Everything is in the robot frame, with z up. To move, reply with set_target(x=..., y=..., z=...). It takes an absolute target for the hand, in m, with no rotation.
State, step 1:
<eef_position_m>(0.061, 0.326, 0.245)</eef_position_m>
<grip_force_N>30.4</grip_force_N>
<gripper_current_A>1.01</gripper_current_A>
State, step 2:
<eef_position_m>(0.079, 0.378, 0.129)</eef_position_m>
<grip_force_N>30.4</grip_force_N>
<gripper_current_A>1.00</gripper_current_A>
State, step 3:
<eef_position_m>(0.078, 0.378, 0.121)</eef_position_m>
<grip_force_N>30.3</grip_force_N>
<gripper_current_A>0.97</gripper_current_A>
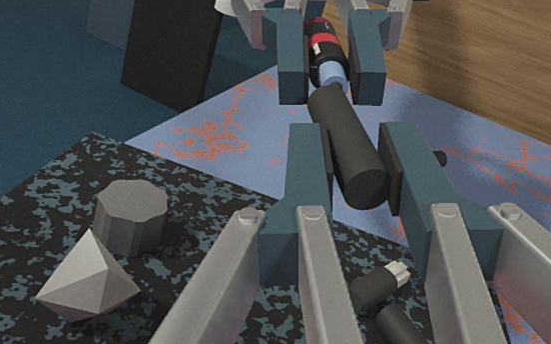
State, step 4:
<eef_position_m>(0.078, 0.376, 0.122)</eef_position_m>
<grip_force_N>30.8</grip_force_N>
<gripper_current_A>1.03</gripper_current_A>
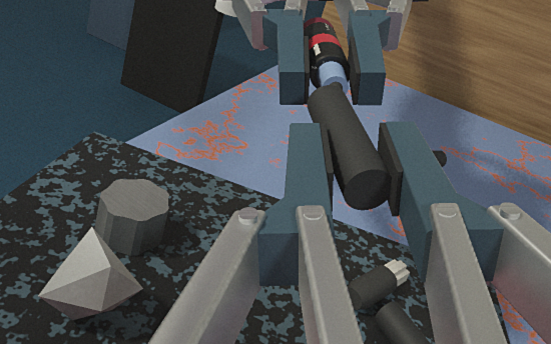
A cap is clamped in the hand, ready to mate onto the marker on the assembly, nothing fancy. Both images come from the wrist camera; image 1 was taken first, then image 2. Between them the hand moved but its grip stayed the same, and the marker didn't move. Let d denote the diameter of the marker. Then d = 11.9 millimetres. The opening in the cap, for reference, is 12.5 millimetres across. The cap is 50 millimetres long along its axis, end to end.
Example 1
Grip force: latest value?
30.8 N
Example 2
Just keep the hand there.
set_target(x=0.078, y=0.376, z=0.122)
